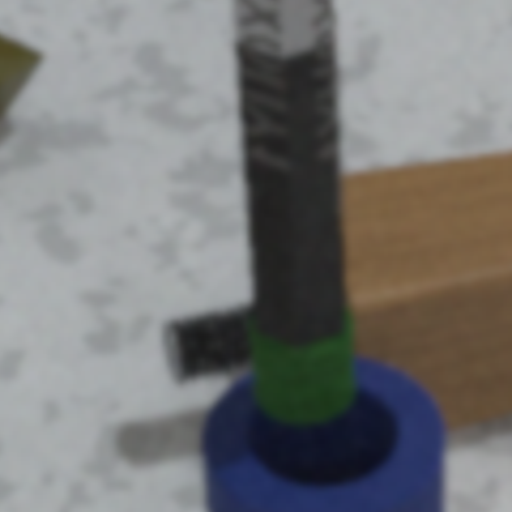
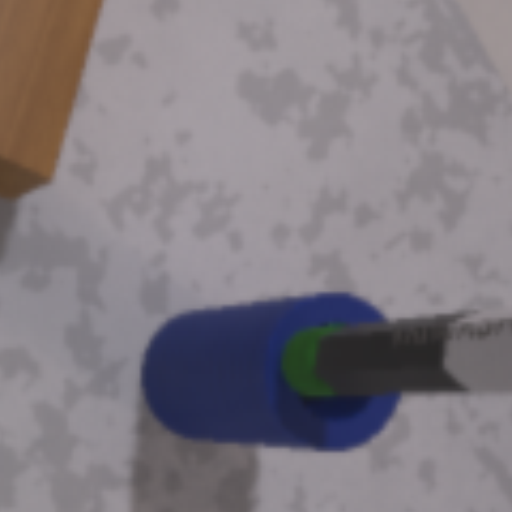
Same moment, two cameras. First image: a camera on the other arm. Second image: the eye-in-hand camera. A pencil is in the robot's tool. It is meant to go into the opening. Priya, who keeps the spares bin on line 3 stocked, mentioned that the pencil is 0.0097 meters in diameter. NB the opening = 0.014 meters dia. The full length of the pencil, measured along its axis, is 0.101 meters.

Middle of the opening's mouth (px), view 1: [323, 433]
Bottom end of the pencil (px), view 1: [305, 397]
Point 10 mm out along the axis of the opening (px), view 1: [320, 353]
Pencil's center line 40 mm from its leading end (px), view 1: [286, 44]
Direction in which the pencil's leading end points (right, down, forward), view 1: [0.03, 0.67, 0.74]
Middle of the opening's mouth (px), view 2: [337, 372]
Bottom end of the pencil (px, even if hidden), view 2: [309, 362]
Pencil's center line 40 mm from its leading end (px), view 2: [467, 352]
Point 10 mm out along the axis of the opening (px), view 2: [373, 371]
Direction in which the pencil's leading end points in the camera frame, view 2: [-0.34, -0.01, 0.94]
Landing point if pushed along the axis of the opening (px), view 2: [308, 362]
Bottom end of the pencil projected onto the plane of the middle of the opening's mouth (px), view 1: [305, 399]
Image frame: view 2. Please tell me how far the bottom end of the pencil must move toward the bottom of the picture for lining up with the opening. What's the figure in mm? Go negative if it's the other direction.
2
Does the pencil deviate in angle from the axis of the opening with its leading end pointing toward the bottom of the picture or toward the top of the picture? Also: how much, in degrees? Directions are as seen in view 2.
Down, 1 degree
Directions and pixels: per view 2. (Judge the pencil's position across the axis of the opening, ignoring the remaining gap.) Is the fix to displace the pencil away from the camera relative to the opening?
Yes
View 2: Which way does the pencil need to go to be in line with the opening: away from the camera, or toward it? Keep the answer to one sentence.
It needs to go away from the camera.
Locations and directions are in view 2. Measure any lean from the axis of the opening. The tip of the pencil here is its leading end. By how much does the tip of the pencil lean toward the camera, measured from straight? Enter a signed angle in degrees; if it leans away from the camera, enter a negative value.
-2°
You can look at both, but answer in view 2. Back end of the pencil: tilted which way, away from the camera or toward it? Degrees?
Toward the camera, 2°
